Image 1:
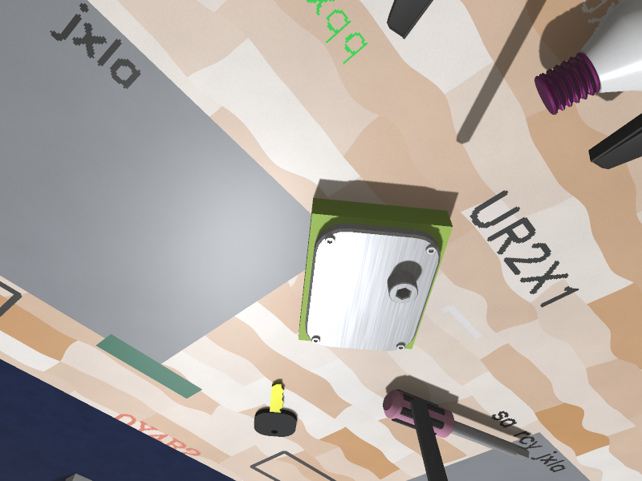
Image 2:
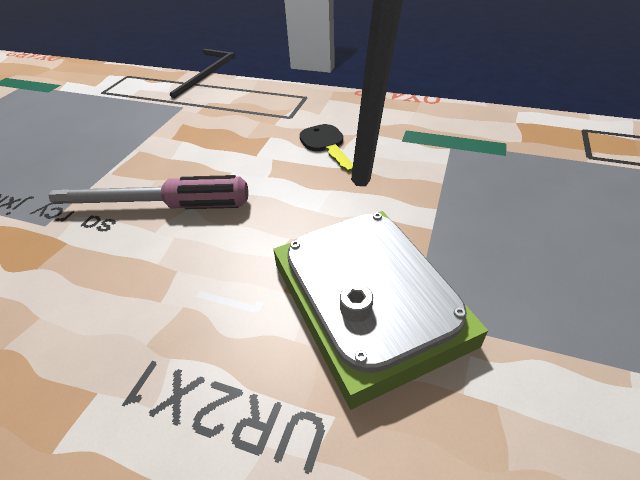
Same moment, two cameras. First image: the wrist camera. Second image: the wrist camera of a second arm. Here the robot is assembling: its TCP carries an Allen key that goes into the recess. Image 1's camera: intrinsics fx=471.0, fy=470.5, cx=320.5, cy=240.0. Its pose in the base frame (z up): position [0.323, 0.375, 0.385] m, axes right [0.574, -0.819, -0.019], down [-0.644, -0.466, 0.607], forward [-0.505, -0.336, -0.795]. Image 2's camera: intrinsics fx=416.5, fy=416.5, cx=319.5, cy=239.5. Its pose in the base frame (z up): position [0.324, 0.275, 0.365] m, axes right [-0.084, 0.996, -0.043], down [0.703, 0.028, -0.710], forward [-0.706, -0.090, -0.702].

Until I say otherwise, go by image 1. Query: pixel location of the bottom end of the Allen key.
(417, 402)
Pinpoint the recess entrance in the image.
(403, 293)
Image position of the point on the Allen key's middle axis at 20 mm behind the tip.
(431, 456)
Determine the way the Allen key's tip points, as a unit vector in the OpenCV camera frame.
[-0.01, -0.45, 0.89]
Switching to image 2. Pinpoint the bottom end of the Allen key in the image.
(360, 180)
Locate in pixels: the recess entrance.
(356, 296)
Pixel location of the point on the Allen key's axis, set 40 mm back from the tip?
(382, 37)
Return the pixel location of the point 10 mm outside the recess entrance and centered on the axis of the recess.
(357, 277)
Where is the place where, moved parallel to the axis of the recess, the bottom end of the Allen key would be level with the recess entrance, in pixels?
(357, 291)
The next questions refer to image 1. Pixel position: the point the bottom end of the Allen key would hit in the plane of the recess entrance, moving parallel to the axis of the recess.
(400, 296)
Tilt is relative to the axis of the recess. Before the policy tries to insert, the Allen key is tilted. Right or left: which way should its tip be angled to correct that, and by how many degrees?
Right, 4 degrees
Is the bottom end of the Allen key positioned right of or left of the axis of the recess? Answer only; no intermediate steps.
Left
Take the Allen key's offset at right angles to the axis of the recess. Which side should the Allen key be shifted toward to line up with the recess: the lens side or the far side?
the lens side
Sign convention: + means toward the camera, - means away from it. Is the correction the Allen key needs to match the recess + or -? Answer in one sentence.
The correction is +.
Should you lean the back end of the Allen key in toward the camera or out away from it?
away
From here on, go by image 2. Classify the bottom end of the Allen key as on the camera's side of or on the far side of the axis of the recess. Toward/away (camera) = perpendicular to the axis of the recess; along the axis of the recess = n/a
Far side
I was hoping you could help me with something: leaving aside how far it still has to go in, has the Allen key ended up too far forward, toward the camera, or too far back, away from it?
back
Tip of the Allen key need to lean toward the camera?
Yes
